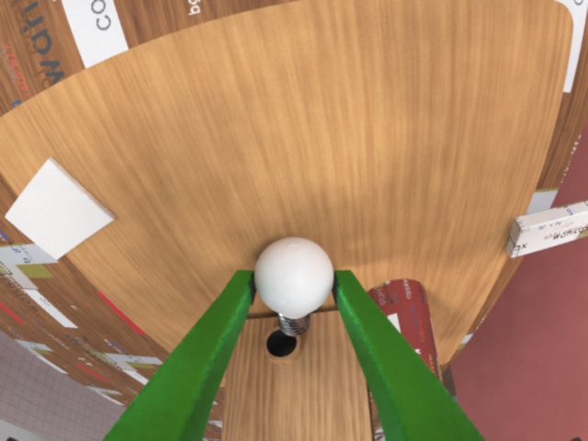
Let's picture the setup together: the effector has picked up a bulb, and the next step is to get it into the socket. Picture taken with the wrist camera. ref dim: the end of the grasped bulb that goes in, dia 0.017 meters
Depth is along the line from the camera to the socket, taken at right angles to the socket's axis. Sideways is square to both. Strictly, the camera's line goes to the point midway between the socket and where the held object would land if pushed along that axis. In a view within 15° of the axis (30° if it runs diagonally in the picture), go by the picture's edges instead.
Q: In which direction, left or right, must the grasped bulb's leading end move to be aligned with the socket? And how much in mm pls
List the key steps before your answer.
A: Leading end at [294, 323], socket at [281, 342]
Gap along the axis ≈ 14.8 mm
Pushed straight in, it lands at [298, 335]
Its miss has a component of 19.2 px right
Scale that way ≈ 1.75 px/mm
Offset = 19.2 / 1.75 = 11.0 mm
Answer: left, 11.0 mm

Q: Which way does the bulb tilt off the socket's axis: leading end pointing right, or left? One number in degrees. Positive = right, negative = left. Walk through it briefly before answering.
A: Leading end at [294, 323]
50 mm back along its center line: [294, 257]
If it were straight, that would be at [270, 269]
The difference has a component of 26.8 px right
At about 2.4 px/mm, that's 26.8 / 2.4 = 11.2 mm
Its rear end leans asin(11.2 / 50) = 13° that way, so its leading end points left
Answer: -13
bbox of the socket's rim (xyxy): [266, 328, 296, 357]
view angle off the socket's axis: 27°
